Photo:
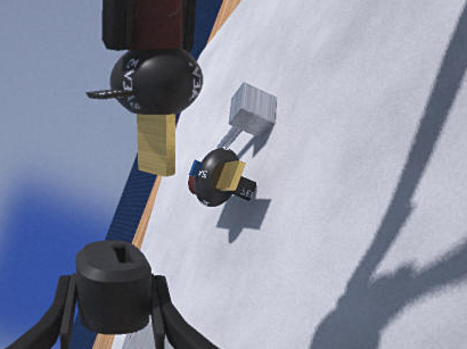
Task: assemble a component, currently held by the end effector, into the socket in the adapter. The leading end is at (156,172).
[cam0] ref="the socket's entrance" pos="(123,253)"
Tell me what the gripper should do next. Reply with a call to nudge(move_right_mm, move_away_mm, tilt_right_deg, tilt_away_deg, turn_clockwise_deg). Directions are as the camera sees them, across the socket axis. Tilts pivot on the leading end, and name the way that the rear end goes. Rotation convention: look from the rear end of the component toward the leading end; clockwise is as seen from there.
nudge(-7.8, -5.4, 3, 1, 26)
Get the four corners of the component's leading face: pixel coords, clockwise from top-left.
(139,170), (147,168), (174,175), (165,177)
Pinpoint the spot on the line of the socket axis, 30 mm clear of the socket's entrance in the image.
(124,131)
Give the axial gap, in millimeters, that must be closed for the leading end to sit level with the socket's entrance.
19 mm
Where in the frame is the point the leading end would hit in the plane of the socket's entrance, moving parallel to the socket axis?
(153,246)
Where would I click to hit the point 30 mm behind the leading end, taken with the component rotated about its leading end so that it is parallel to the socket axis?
(161,39)
